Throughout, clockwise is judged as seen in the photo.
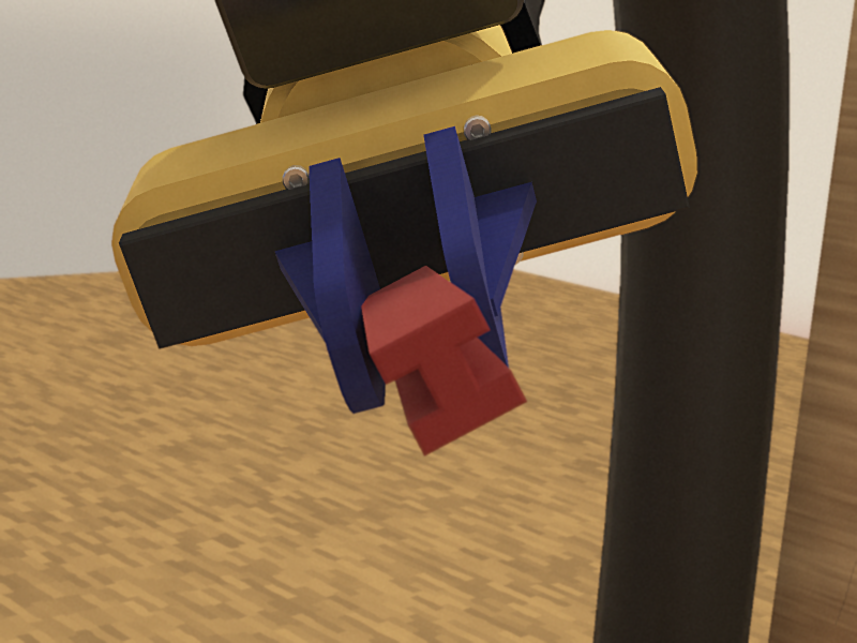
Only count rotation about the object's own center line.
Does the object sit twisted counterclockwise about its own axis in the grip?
yes
